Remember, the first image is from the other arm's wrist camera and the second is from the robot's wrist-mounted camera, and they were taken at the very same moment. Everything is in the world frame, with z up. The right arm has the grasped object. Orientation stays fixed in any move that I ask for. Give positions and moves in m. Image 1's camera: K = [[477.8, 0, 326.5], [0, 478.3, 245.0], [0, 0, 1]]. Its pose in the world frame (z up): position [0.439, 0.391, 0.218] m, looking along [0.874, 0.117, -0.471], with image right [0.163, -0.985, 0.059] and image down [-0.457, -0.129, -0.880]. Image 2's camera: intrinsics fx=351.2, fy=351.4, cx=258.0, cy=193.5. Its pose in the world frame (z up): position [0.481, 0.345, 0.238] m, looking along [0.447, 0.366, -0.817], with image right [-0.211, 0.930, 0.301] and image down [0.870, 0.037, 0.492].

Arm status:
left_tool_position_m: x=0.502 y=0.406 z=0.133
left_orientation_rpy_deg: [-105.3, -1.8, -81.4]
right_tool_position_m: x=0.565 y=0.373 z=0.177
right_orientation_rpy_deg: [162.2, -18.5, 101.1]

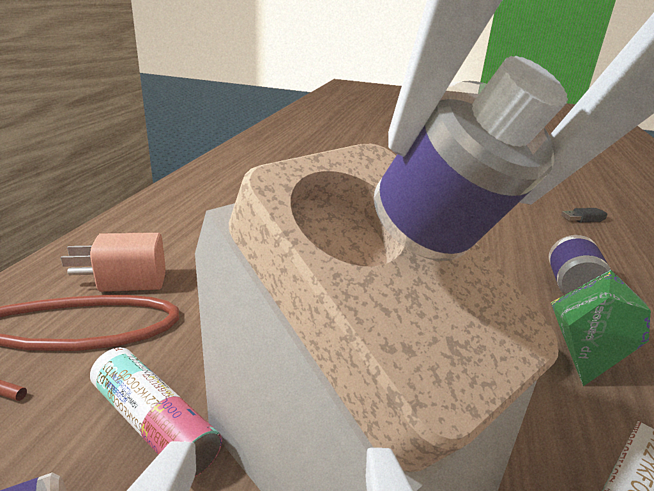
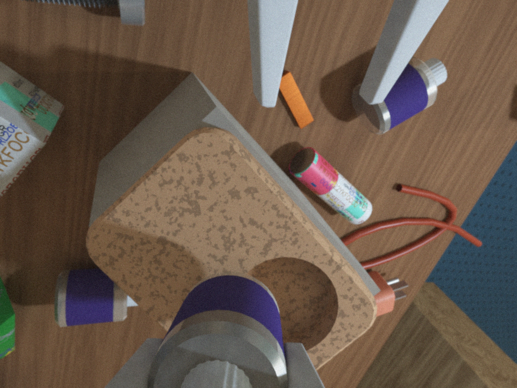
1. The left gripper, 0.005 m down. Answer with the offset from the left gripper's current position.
x=0.000 y=0.000 z=-0.005
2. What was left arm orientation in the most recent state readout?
[-105.3, -1.8, -81.4]
